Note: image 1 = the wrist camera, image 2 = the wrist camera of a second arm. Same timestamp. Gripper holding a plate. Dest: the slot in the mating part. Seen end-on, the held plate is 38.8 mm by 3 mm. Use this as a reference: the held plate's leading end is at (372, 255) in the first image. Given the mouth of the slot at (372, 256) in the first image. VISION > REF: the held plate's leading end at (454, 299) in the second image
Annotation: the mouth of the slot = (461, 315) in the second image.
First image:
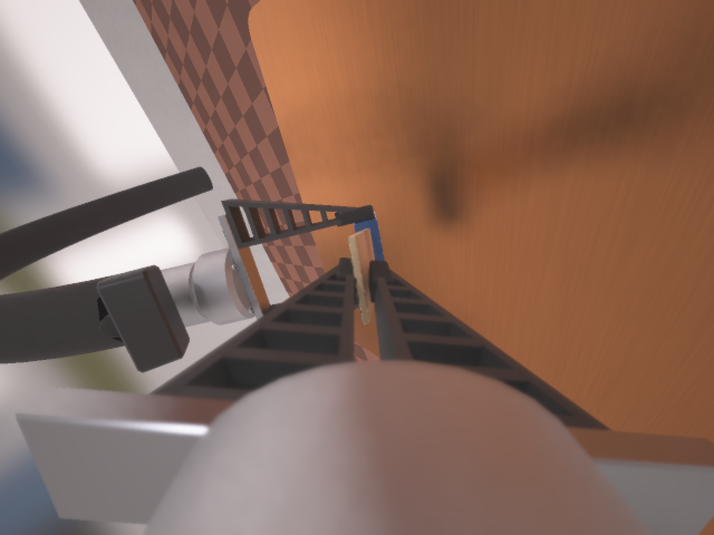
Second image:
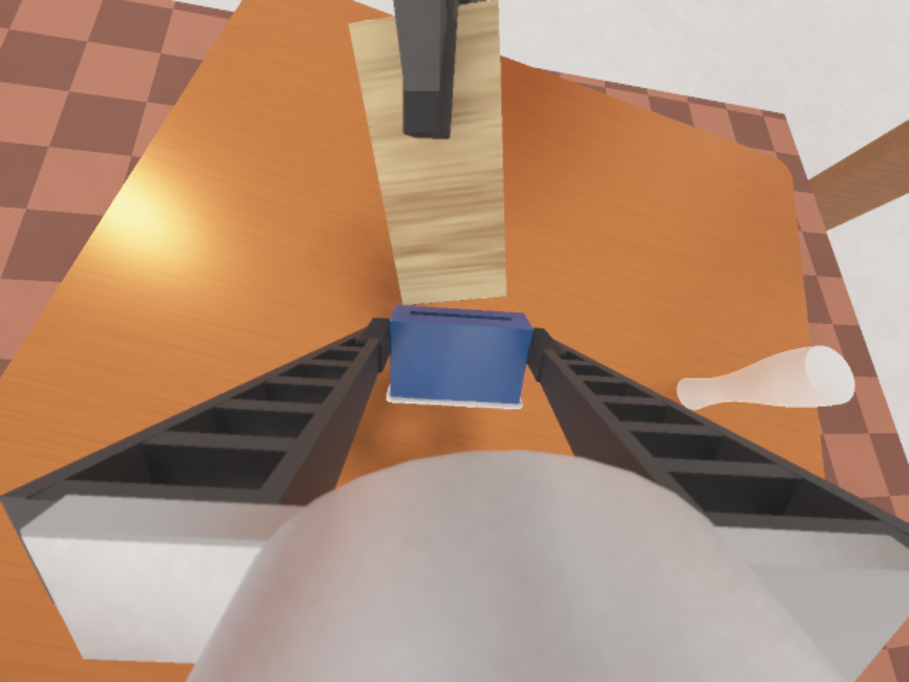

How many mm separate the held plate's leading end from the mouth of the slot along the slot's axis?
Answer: 6.4 mm

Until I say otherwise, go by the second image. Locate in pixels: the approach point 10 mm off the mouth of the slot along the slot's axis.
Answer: (463, 290)

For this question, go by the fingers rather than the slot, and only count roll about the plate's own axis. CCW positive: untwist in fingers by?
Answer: -15°

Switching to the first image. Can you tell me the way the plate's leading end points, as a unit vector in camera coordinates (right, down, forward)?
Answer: [0.15, -0.18, 0.97]

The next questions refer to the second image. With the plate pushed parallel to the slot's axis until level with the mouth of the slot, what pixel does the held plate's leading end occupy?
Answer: (453, 315)

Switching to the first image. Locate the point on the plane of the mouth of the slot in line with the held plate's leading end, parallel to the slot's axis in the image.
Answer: (371, 252)

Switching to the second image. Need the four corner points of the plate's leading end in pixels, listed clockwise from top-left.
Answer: (404, 302), (505, 293), (506, 296), (403, 305)

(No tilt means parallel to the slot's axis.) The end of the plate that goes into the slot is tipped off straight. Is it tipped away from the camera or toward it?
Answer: away

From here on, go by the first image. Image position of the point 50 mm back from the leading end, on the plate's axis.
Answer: (365, 268)

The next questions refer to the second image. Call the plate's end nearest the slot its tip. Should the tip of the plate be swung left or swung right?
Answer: It should be swung left.

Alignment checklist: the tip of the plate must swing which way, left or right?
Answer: left

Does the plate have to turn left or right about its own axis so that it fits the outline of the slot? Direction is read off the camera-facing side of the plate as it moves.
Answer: Right

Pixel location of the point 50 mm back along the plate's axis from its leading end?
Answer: (437, 148)

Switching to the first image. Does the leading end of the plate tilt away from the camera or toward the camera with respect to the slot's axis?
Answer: Away

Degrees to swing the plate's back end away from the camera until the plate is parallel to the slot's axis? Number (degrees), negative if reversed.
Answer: 10
